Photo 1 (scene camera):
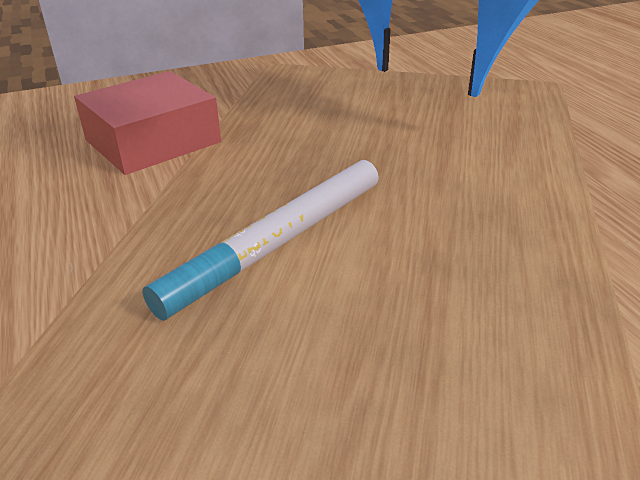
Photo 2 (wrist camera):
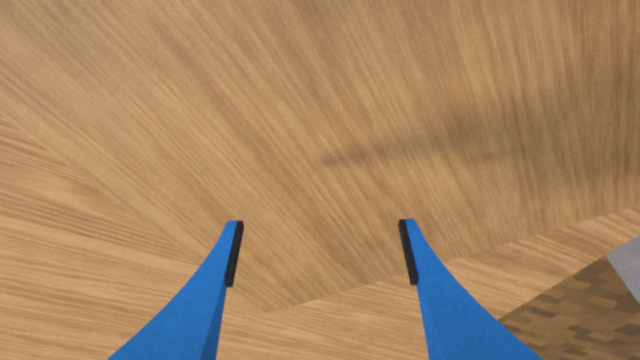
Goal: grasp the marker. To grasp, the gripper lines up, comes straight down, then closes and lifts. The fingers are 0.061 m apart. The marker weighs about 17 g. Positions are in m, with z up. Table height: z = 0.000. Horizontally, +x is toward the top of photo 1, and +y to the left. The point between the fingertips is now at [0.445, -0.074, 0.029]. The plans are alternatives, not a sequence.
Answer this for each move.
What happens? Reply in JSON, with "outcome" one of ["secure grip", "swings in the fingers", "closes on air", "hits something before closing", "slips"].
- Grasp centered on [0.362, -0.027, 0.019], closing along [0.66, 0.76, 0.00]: {"outcome": "closes on air"}
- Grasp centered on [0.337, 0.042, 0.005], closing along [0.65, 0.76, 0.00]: {"outcome": "hits something before closing"}
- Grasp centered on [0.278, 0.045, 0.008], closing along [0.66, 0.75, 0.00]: {"outcome": "secure grip"}
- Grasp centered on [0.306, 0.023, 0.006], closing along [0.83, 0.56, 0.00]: {"outcome": "secure grip"}
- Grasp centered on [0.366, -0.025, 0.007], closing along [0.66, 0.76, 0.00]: {"outcome": "secure grip"}
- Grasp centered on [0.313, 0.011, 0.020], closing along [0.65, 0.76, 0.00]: {"outcome": "closes on air"}
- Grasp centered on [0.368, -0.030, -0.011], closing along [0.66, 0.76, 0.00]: {"outcome": "hits something before closing"}
